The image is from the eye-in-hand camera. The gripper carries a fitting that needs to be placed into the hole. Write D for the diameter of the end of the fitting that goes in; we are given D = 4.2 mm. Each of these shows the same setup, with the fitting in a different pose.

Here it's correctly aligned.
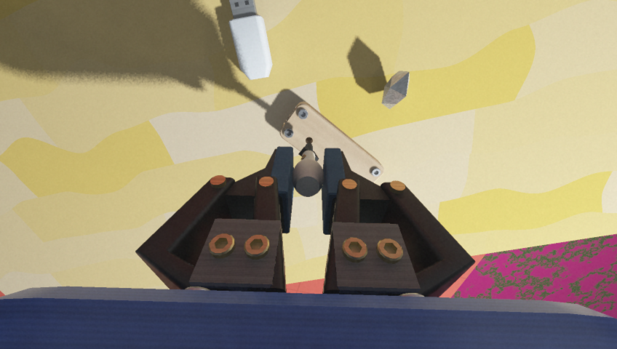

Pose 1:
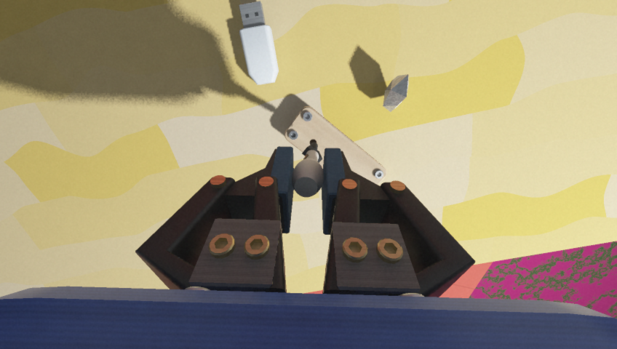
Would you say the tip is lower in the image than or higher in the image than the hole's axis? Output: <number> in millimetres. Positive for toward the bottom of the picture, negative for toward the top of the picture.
-1

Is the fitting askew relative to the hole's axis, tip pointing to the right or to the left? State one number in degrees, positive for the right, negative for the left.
4

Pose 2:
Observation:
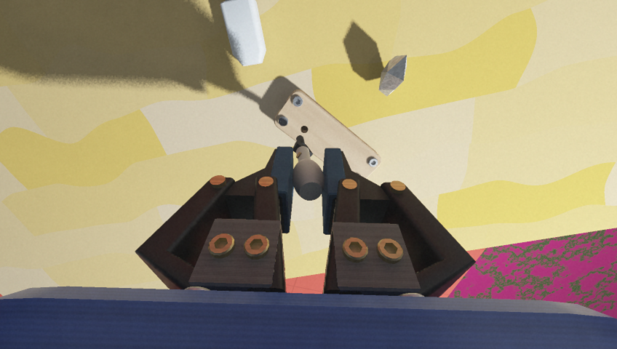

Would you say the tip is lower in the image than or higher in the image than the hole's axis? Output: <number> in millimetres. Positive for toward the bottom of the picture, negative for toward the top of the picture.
2

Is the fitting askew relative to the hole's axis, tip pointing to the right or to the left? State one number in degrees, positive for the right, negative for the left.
-7

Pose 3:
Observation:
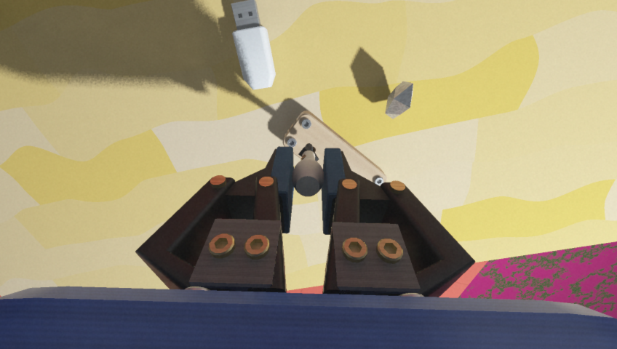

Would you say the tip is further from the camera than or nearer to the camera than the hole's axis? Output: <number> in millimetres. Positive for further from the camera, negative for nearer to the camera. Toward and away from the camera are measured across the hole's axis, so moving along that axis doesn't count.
-5

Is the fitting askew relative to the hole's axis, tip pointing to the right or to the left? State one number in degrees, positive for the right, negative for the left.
0

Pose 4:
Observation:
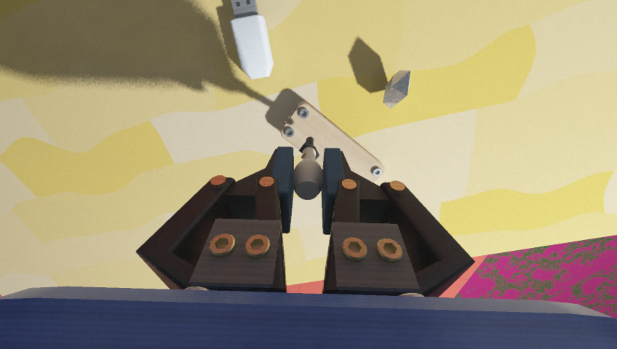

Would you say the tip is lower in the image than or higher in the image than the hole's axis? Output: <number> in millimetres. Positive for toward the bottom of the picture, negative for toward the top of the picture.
-3

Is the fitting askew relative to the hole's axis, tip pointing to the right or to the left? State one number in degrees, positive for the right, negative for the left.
1

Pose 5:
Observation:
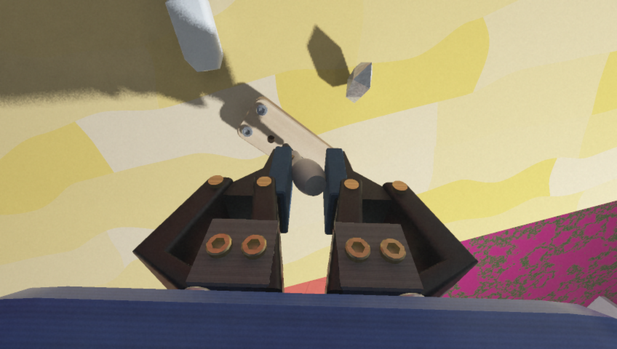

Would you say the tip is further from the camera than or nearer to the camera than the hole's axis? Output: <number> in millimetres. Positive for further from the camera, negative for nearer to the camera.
3

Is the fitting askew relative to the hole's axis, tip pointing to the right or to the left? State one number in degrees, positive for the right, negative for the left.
-11
